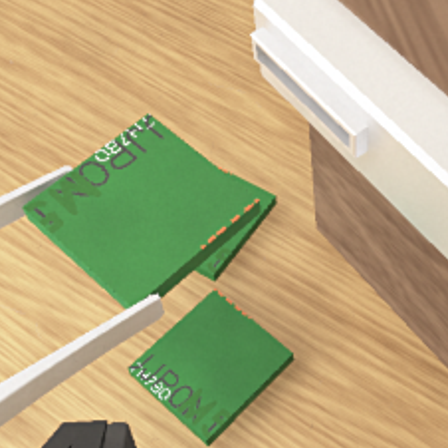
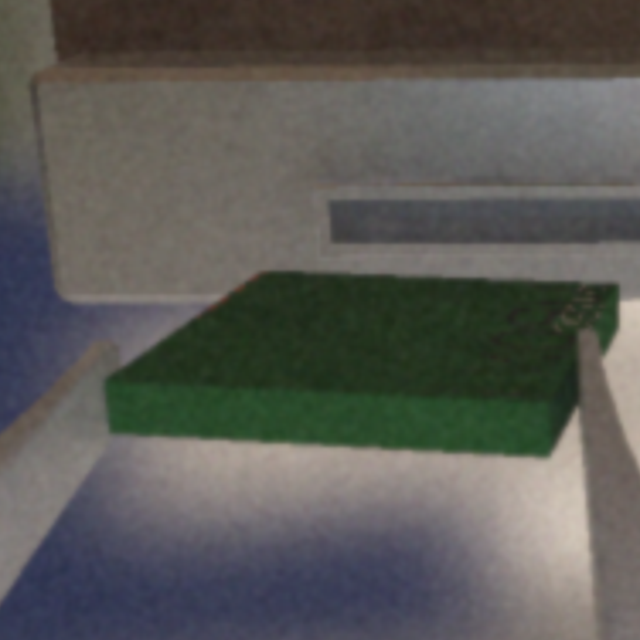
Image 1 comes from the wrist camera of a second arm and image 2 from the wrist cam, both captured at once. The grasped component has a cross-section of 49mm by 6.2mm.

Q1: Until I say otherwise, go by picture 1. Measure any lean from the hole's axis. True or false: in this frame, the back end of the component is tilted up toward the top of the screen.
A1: False
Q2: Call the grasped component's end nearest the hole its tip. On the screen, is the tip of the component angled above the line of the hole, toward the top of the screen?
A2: Yes
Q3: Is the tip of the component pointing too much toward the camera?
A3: No
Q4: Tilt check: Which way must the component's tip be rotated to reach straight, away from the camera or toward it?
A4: The tip must be rotated 5° toward the camera.
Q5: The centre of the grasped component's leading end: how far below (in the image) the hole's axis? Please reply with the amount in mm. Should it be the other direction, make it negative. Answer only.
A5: 2.0
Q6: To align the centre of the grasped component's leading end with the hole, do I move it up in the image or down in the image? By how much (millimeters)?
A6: Up, 2.0 mm
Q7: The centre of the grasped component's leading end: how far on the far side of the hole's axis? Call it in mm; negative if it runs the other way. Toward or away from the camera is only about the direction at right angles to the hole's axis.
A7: -3.0
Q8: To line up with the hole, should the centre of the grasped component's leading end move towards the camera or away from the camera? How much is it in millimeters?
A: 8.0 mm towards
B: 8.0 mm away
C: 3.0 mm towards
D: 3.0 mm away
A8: D
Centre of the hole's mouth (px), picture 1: (301,94)
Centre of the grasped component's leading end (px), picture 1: (203,161)
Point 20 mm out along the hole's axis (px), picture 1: (250,125)
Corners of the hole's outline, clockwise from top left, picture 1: (255,43), (349,135), (350,149), (257,58)
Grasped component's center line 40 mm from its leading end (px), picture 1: (97,245)
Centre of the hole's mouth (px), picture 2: (488,221)
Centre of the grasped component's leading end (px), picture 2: (438,298)
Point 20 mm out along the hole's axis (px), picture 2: (476,253)
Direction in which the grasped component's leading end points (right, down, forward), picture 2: [0.17, -0.32, 0.93]
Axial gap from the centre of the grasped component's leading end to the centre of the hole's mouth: 39.2 mm
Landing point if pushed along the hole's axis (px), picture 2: (467,229)
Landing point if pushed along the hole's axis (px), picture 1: (307,98)
